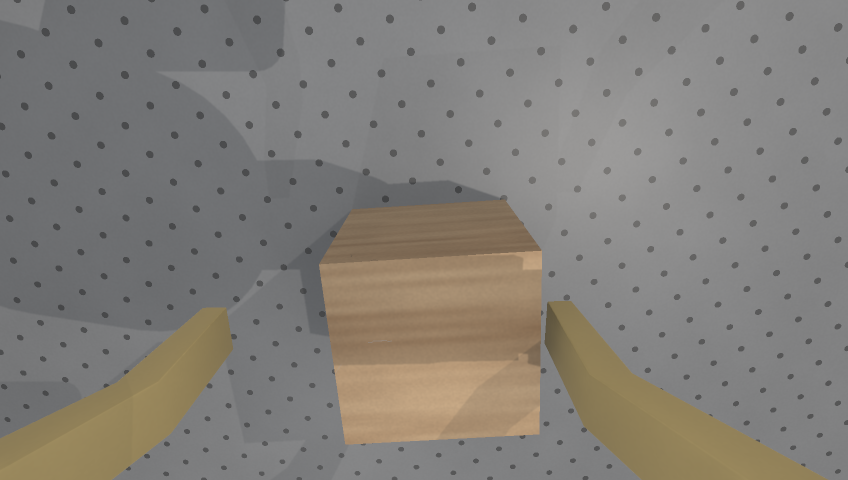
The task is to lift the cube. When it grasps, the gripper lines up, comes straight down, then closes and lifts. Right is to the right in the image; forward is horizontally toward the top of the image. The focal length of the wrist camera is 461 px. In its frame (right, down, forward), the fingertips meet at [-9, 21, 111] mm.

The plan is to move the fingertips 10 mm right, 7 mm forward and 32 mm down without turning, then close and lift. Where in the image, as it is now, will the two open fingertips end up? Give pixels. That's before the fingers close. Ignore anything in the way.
[302, 255] and [555, 250]

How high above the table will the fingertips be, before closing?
3 mm

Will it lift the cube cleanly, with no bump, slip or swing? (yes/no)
yes

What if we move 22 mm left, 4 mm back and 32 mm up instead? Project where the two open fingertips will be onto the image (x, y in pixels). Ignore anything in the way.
[36, 438] and [462, 431]

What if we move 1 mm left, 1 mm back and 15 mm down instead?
[247, 303] and [527, 298]

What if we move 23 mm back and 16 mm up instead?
[215, 455] and [555, 449]

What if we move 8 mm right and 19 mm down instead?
[286, 296] and [559, 290]

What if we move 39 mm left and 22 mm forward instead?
[42, 240] and [378, 234]

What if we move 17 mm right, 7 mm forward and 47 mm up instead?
[214, 450] and [759, 441]
